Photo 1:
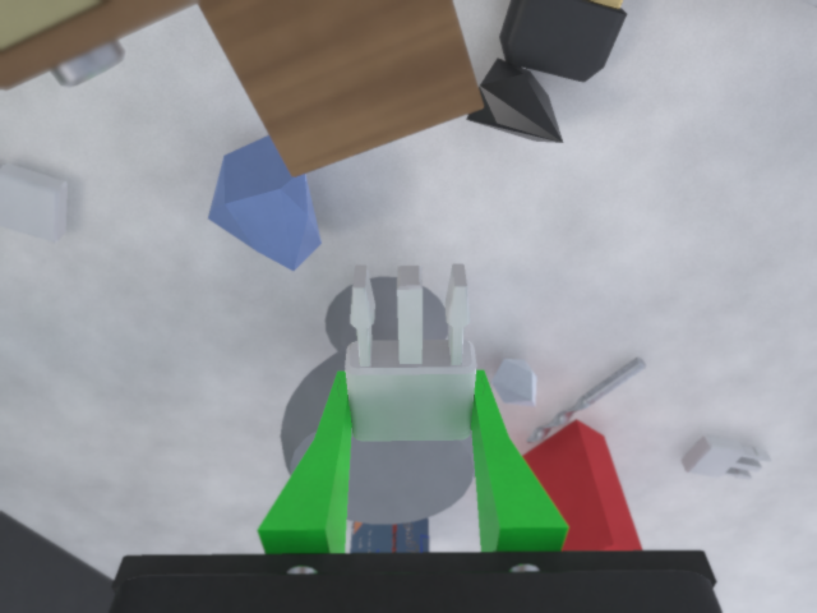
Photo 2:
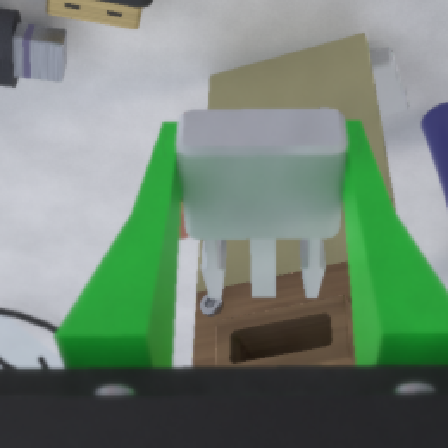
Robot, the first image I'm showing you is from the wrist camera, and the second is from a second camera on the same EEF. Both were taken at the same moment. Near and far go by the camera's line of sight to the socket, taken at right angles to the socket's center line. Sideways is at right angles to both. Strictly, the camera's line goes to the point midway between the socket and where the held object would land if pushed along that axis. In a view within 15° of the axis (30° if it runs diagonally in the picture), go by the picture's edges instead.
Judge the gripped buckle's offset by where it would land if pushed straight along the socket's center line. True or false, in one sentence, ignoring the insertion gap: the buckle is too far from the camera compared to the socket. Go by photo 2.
False, it is not too far from the camera.
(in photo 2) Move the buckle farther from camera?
Yes
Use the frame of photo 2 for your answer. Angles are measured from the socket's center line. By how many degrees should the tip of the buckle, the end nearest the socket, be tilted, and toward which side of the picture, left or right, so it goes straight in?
18° to the right
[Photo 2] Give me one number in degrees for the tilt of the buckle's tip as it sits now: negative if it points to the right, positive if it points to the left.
+18°
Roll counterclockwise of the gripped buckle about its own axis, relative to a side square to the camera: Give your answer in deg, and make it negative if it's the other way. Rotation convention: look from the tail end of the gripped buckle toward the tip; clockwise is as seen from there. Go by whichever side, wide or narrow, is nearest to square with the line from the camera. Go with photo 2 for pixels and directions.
0
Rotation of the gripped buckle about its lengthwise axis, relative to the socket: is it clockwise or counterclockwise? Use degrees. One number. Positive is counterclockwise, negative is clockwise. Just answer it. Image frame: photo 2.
0
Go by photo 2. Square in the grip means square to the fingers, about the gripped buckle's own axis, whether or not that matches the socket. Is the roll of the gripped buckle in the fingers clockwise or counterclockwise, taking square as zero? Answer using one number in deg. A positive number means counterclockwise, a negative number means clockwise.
0
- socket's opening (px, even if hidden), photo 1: (386, 126)
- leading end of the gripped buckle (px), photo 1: (409, 275)
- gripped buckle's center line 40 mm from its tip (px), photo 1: (411, 415)
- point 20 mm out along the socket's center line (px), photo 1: (427, 227)
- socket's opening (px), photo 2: (279, 338)
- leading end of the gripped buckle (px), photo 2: (263, 282)
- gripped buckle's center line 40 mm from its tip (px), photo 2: (261, 142)
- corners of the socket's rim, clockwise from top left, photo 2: (230, 331), (329, 311), (332, 345), (229, 364)
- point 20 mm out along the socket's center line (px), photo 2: (247, 292)
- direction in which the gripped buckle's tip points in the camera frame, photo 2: [0.01, 0.77, 0.64]
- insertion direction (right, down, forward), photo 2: [0.35, 0.71, 0.61]
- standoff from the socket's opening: 26.8 mm
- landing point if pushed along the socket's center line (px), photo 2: (306, 346)
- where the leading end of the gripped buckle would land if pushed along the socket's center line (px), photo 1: (350, 146)
